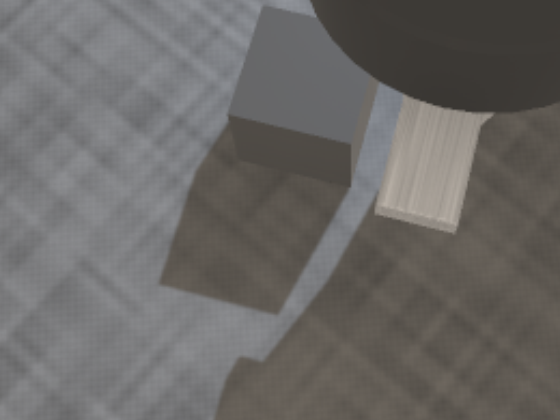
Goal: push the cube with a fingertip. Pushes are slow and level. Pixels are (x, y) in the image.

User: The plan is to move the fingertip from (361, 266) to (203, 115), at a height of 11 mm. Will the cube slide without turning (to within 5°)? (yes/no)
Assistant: no
